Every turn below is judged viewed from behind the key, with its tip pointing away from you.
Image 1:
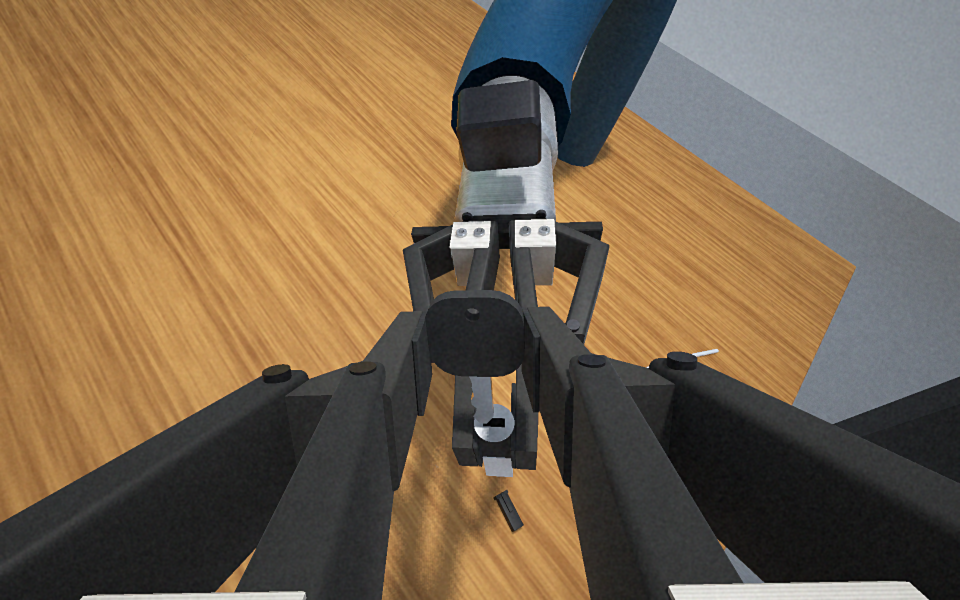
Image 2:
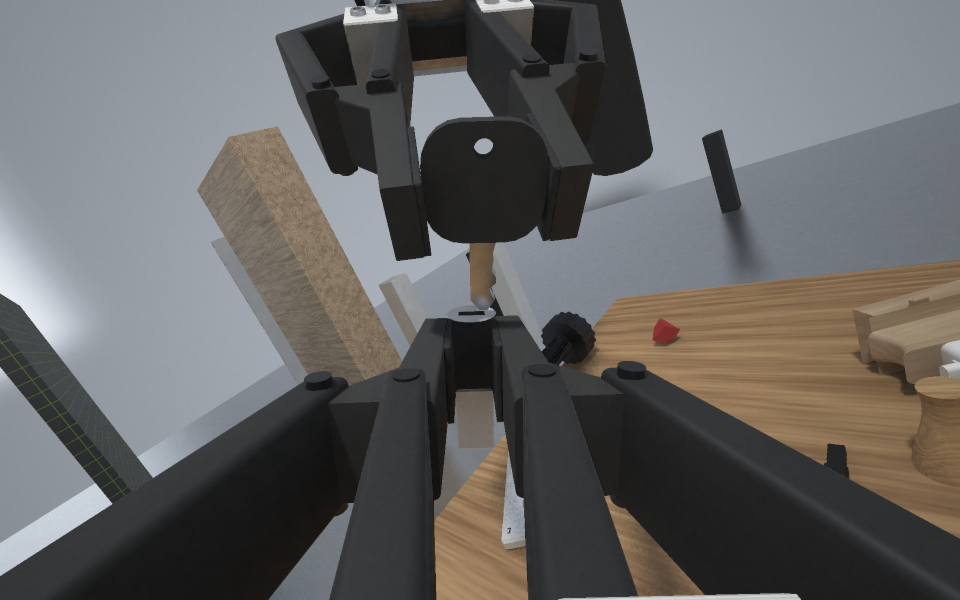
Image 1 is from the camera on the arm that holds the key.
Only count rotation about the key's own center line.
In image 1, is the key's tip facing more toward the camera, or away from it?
away
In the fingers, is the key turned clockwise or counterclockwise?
clockwise
